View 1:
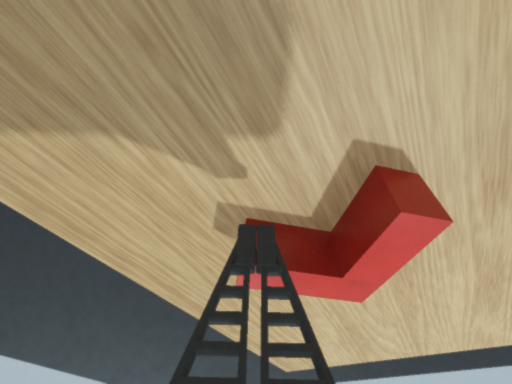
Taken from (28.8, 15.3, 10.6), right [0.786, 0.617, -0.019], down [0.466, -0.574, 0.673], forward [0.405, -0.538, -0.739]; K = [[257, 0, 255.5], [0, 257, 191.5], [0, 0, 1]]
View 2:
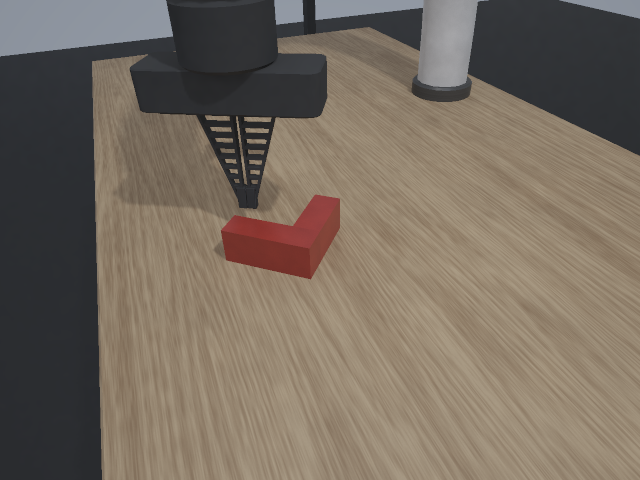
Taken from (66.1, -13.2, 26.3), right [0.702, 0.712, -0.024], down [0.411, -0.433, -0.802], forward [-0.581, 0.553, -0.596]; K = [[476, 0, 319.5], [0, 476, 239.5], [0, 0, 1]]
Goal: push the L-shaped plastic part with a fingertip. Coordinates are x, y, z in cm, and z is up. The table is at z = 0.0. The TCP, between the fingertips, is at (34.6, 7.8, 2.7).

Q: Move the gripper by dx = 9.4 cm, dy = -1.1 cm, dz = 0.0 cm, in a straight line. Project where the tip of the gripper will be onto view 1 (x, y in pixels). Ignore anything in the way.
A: (359, 297)

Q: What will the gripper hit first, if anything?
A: The L-shaped plastic part

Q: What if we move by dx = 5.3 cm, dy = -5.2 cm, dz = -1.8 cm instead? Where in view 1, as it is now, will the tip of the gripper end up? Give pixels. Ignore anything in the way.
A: (269, 275)

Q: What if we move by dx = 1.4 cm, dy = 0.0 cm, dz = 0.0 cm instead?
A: (278, 240)
